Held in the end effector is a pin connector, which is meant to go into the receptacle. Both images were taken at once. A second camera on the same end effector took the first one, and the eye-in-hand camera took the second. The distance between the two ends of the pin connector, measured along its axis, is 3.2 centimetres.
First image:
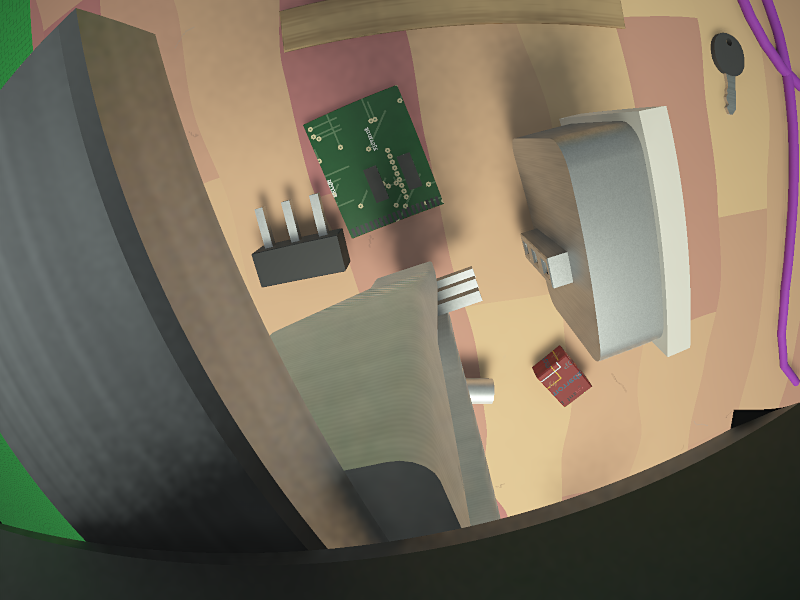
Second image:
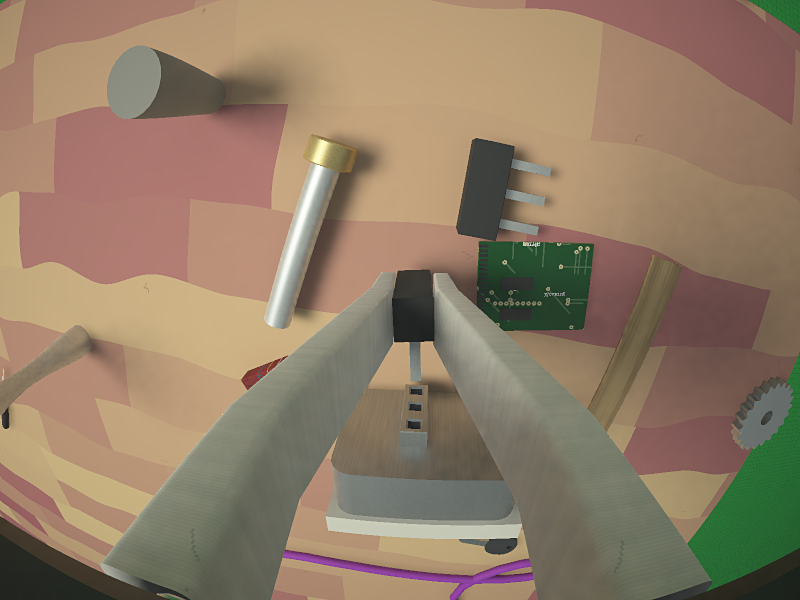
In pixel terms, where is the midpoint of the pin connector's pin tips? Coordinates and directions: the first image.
[476, 281]

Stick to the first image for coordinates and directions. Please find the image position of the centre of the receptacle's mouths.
[534, 258]

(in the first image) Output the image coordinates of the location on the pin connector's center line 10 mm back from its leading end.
[450, 291]

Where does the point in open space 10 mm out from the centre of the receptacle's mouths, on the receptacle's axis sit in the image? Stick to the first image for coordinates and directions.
[509, 266]

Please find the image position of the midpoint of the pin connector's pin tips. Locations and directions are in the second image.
[416, 363]

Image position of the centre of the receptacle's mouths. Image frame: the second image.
[415, 406]

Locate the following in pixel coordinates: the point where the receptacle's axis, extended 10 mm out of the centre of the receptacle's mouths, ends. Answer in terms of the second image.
[416, 386]

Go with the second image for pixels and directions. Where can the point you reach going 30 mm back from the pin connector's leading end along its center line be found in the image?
[413, 287]

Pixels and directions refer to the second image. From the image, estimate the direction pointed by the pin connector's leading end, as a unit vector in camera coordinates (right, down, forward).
[0.04, 0.95, 0.30]

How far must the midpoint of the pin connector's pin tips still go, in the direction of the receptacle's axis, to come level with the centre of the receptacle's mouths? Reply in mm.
23.2 mm

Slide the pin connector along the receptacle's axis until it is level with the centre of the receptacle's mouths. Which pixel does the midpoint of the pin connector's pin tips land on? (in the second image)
[414, 412]

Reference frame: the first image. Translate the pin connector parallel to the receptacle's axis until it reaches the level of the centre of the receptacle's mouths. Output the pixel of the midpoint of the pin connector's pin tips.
[538, 262]

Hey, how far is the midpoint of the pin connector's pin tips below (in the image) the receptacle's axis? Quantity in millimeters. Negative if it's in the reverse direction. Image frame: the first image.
+1.7

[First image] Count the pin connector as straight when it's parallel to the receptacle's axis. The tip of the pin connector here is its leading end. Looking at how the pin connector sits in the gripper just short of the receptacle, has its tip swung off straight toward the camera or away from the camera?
Its tip has swung 3° toward the camera.

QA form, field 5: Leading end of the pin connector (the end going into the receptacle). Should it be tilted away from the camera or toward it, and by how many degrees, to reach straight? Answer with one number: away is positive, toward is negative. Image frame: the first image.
3°

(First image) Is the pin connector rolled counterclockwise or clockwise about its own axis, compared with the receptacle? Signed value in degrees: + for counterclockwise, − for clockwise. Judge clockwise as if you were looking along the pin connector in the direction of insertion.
+2

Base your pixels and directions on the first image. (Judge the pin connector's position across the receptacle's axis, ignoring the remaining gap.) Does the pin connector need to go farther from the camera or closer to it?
Farther from the camera, by 3.8 mm.

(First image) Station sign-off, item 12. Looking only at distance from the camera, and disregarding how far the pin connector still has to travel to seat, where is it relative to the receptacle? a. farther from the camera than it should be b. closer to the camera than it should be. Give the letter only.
b

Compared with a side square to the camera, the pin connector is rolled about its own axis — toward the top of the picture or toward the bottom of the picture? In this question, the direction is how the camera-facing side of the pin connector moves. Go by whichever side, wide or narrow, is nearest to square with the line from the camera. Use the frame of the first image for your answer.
down
